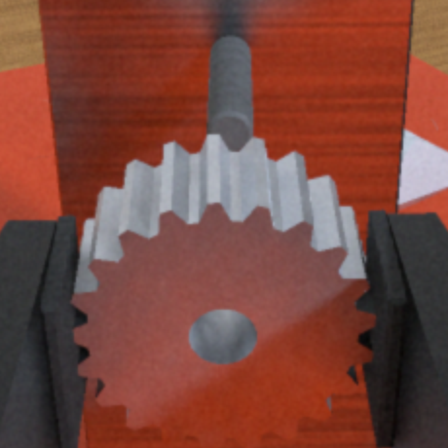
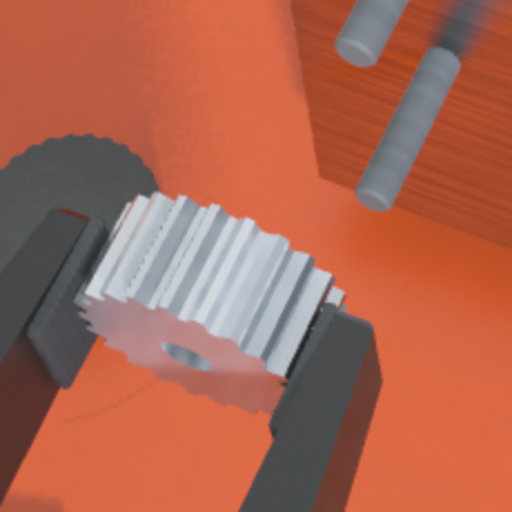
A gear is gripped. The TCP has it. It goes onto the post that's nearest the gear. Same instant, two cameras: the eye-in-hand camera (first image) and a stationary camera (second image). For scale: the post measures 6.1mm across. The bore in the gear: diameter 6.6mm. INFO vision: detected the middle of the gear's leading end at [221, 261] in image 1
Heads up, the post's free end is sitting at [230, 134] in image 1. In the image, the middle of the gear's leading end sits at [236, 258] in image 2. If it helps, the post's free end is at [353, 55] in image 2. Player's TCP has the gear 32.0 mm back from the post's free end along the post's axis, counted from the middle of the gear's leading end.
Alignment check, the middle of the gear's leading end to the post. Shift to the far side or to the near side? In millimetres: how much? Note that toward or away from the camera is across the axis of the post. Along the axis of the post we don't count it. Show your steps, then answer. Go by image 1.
Image 1: leading end at [221, 261], post at [230, 134]
Image 2: leading end at [236, 258], post at [353, 55]
Let g be the gap along the axis, d the offset away from image 1's camera, and s the offset to the right in image 1
s ≈ -0.8 mm
In image 1 it looks 13.4 mm out along the axis: 0.42 g + 0.91 d + 0.01 s = 13.4
In image 2 it looks 28.6 mm out along the axis: 0.89 g + 0.43 d - 0.12 s = 28.6
Solving: g = 32.1 mm, d = -0.1 mm
Final answer: far side, 0.1 mm
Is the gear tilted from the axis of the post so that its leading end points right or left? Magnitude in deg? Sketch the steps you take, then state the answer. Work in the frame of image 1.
Leading end at [221, 261]
10 mm back along its center line: [222, 316]
If it were straight, that would be at [220, 314]
The difference has a component of 1.8 px right
At about 10.12 px/mm, that's 1.8 / 10.12 = 0.2 mm
Its tail end leans asin(0.2 / 10) = 1° that way, so its leading end points left
Final answer: left, 1°
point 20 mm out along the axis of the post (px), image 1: [229, 208]
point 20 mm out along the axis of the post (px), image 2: [286, 180]
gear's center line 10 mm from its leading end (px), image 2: [199, 331]
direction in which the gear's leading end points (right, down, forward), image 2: [0.35, -0.77, 0.53]
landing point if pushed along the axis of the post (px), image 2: [347, 52]
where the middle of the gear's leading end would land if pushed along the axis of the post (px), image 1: [223, 132]
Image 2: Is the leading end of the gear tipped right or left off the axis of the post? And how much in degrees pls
left, 1°
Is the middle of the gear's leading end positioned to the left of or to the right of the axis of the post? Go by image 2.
left
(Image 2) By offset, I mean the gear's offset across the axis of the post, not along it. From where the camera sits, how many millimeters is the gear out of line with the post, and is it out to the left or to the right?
0.8 mm, to the left
